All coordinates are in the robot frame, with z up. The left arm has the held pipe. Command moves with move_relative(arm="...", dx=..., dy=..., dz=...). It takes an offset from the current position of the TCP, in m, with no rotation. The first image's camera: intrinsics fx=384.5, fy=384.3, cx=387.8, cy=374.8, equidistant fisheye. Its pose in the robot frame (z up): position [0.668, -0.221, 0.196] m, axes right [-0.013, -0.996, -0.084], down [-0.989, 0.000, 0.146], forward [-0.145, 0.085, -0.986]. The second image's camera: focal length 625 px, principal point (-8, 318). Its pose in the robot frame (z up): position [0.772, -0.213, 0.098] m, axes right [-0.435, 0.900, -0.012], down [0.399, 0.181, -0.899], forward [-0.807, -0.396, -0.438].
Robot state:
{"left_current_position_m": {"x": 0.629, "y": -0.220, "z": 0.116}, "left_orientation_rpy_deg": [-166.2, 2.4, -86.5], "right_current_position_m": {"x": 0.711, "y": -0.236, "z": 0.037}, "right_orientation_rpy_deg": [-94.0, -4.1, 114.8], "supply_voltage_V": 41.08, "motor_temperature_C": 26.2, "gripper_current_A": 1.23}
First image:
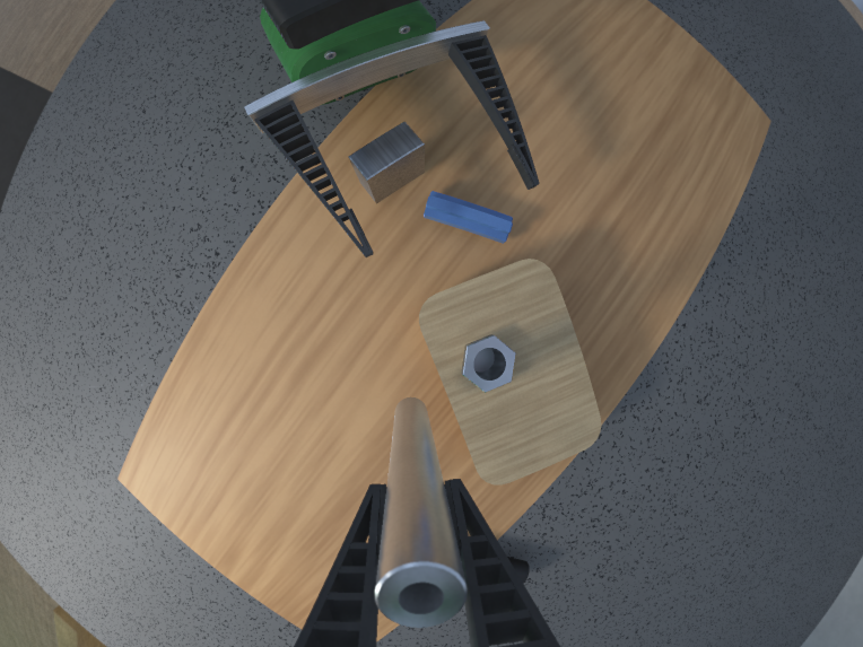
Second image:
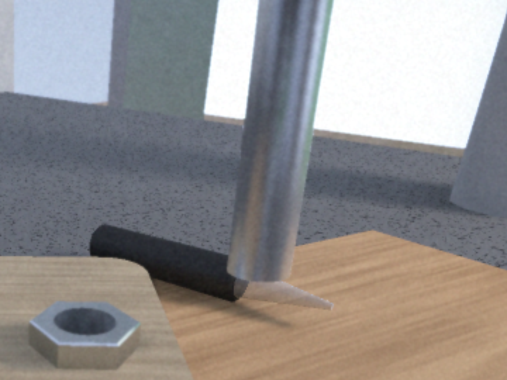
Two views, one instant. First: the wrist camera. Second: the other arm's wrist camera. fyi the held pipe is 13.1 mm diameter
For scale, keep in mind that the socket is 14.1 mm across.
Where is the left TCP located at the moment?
{"x": 0.629, "y": -0.220, "z": 0.116}
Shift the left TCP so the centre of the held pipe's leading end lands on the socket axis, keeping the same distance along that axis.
move_relative(arm="left", dx=0.018, dy=-0.033, dz=0.000)
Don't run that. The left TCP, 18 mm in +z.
move_relative(arm="left", dx=0.000, dy=0.000, dz=0.018)
